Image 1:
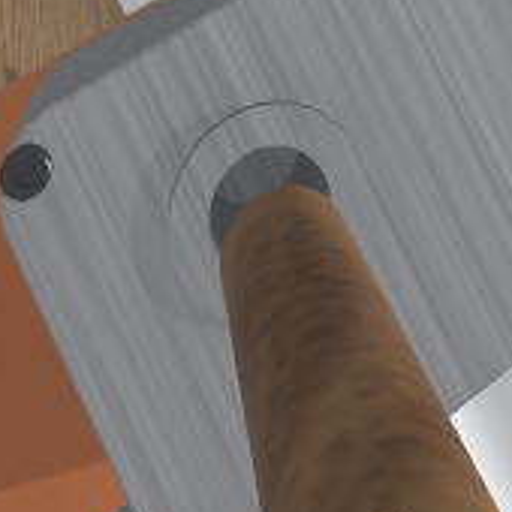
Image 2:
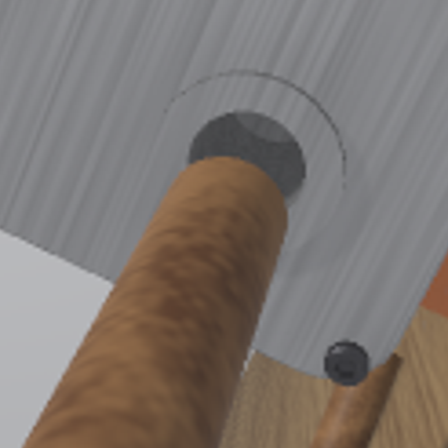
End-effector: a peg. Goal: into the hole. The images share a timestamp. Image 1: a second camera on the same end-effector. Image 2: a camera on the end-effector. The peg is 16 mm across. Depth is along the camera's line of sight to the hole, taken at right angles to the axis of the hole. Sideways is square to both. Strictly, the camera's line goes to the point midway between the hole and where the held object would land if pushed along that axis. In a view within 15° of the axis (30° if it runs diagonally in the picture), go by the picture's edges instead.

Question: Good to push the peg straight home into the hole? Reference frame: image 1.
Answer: Yes. It's lined up and straight, so push it straight in.
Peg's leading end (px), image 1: (286, 257)
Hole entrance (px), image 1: (271, 212)
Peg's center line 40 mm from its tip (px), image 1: (348, 439)
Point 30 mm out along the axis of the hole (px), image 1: (303, 306)
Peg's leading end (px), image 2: (225, 215)
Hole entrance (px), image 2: (246, 167)
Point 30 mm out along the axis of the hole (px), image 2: (203, 266)
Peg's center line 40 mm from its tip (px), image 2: (149, 391)
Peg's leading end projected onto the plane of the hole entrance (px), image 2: (246, 167)
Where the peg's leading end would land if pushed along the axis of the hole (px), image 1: (270, 212)

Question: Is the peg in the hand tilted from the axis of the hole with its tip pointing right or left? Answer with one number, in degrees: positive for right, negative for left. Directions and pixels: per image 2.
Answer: 0

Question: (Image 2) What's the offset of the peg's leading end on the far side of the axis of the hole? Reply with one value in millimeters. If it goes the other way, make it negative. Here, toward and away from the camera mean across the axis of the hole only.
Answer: 0
